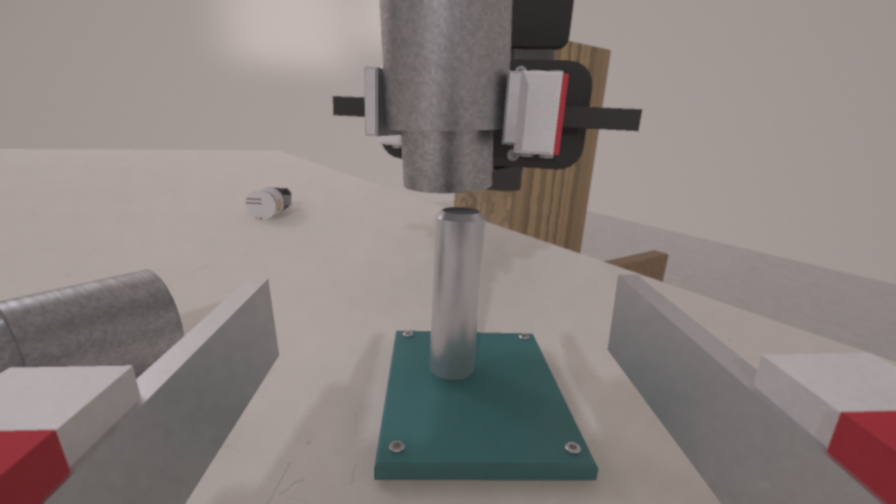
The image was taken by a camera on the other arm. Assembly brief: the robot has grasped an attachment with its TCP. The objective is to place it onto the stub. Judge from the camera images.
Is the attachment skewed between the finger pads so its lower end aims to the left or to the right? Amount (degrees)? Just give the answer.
3° right
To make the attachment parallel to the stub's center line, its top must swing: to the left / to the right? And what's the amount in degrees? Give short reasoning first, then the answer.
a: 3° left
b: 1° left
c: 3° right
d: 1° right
Lower end at [447, 185]
30 mm back along its center line: [446, 81]
If it were straight, that would be at [452, 82]
The difference has a component of 6.0 px to the left
At about 3.43 px/mm, that's 6.0 / 3.43 = 1.7 mm
Its top leans asin(1.7 / 30) = 3° that way, so its lower end points to the right
=> c
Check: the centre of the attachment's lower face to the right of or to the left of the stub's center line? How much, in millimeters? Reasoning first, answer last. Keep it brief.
Lower end at [447, 185], stub at [460, 210]
Gap along the axis ≈ 7.8 mm
Pushed straight on, it lands at [446, 209]
Its miss has a component of 14.5 px to the left
Scale that way ≈ 3.14 px/mm
Offset = 14.5 / 3.14 = 4.6 mm
=> 4.6 mm left
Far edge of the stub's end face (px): [460, 206]
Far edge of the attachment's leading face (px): [448, 178]
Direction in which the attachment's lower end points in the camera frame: [0.01, 0.94, 0.33]
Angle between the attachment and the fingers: 92°
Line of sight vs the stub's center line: 78°
